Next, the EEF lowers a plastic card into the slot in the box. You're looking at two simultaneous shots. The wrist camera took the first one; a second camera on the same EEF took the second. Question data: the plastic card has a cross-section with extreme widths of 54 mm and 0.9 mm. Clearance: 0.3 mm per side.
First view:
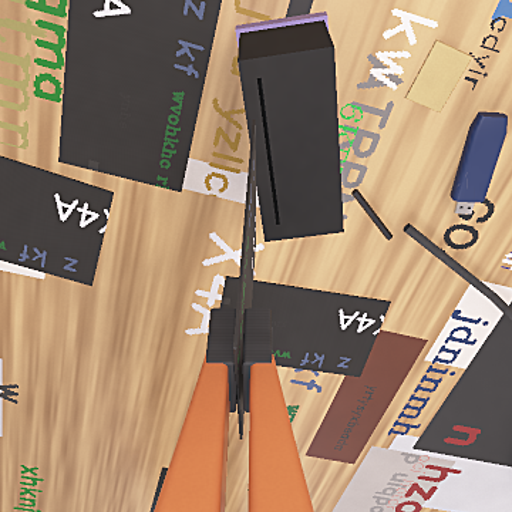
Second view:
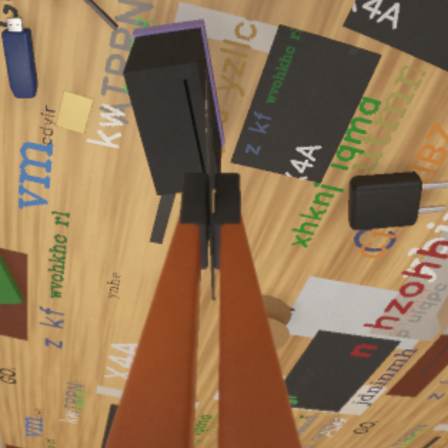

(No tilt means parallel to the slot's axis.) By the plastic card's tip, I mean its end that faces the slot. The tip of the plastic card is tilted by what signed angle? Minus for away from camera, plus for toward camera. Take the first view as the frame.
+17°

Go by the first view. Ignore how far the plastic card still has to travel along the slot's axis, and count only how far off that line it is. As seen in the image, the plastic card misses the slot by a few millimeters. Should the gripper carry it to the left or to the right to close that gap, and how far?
To the right, 6 mm

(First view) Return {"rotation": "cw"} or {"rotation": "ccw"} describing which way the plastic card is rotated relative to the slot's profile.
{"rotation": "cw"}

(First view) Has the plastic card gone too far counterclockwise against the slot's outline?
No

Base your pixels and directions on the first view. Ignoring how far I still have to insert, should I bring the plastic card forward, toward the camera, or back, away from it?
I should bring it forward.

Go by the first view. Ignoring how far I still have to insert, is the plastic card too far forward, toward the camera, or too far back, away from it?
It's too far back.

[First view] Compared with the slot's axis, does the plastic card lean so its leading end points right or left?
Right

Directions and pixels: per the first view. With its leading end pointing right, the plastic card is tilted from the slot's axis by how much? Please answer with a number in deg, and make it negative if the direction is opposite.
4

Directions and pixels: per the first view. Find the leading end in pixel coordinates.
(254, 184)

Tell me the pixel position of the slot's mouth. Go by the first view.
(269, 157)

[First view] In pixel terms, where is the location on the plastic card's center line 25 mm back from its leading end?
(250, 236)

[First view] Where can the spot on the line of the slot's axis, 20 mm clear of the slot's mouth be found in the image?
(270, 181)

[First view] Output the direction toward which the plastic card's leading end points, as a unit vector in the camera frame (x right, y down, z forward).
[0.05, -0.84, 0.54]

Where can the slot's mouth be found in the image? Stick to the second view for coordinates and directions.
(196, 132)

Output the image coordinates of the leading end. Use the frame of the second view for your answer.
(207, 130)

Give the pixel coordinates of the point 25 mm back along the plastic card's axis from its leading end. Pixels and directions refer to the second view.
(208, 150)

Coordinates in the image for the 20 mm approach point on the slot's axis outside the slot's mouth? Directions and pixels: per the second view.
(193, 160)

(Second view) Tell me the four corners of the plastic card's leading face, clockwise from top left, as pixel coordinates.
(205, 71), (207, 71), (209, 186), (207, 186)

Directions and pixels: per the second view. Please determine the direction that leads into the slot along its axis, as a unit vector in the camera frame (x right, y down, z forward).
[0.01, -0.66, 0.75]

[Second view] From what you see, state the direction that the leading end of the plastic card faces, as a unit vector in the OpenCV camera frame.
[-0.05, -0.41, 0.91]

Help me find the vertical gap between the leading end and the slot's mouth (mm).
8 mm

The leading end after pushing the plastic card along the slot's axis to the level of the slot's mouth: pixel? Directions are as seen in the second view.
(207, 120)

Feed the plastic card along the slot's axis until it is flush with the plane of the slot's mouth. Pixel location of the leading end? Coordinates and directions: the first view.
(254, 174)
